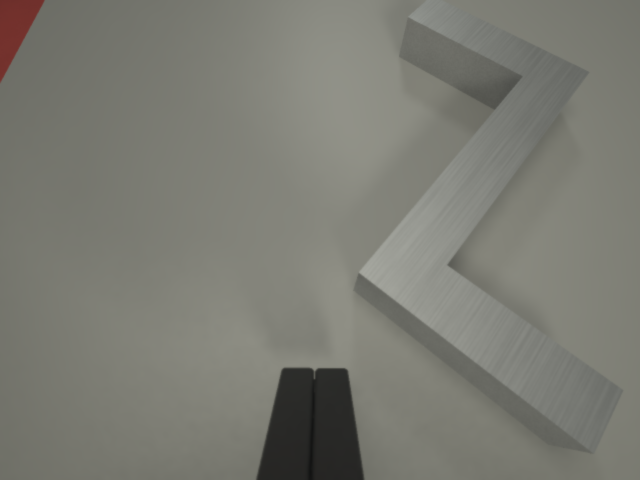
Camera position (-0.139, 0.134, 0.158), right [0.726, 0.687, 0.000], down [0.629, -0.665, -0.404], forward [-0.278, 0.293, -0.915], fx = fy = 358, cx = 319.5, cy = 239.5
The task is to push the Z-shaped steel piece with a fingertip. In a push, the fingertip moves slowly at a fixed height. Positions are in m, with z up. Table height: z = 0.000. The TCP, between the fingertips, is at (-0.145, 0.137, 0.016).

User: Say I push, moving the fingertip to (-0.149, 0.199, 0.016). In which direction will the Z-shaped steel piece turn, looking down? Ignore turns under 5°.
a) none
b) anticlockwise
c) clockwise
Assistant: a
